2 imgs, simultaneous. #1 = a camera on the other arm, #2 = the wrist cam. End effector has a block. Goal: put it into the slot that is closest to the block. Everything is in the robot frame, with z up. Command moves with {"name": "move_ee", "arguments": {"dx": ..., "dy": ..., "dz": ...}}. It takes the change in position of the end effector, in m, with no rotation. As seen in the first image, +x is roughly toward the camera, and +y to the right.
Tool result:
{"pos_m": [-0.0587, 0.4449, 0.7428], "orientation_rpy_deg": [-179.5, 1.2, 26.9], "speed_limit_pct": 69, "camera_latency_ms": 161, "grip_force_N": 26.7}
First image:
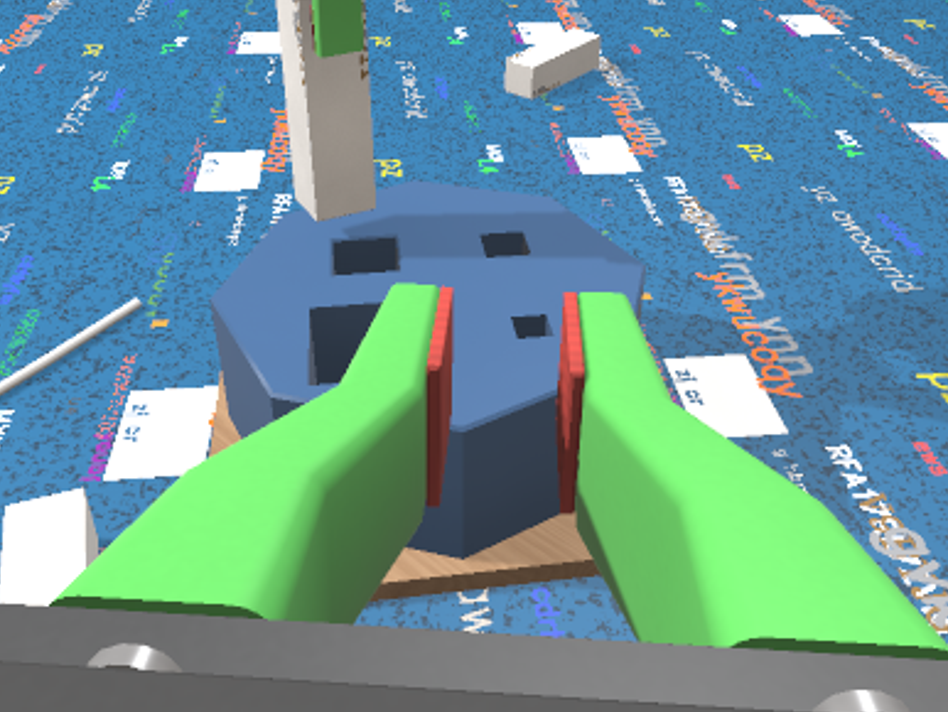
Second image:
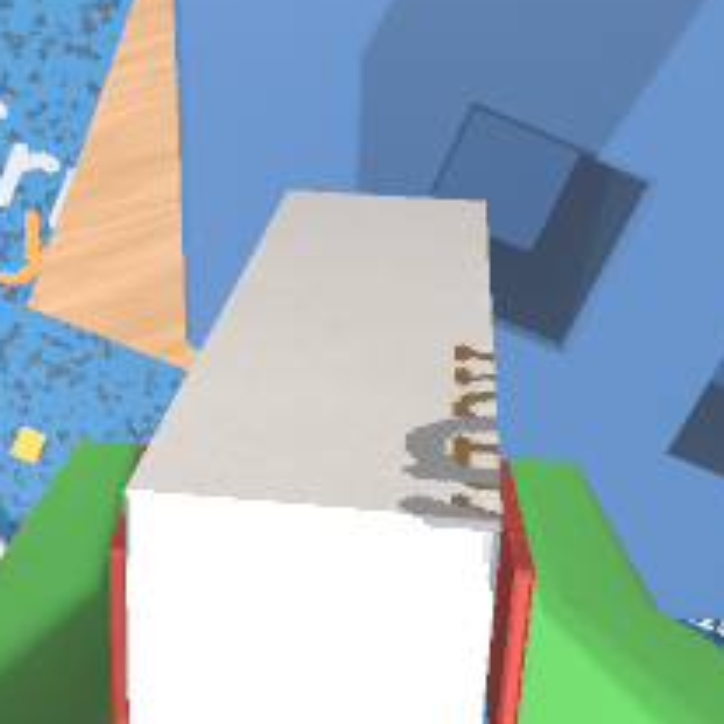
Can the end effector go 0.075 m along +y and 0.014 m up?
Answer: {"name": "move_ee", "arguments": {"dx": 0.0000, "dy": 0.0750, "dz": 0.0140}}
